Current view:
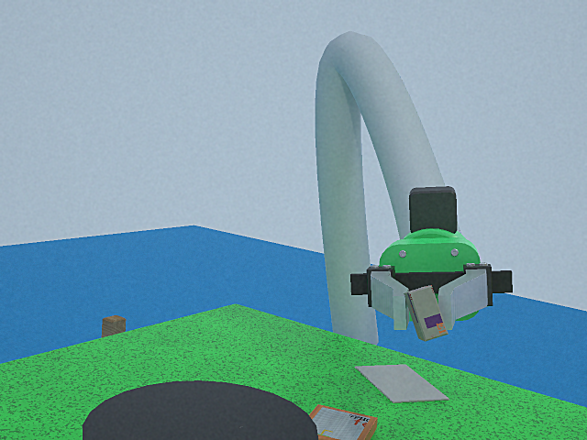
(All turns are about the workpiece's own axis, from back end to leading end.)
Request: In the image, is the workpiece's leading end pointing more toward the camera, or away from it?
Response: toward

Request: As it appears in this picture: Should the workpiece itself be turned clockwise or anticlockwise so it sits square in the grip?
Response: clockwise

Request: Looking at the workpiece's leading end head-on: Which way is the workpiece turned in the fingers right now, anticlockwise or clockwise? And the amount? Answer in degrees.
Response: 17° anticlockwise

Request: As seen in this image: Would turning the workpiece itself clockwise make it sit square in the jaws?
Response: yes

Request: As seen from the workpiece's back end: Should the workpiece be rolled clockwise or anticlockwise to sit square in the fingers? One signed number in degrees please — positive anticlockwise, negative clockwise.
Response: 17
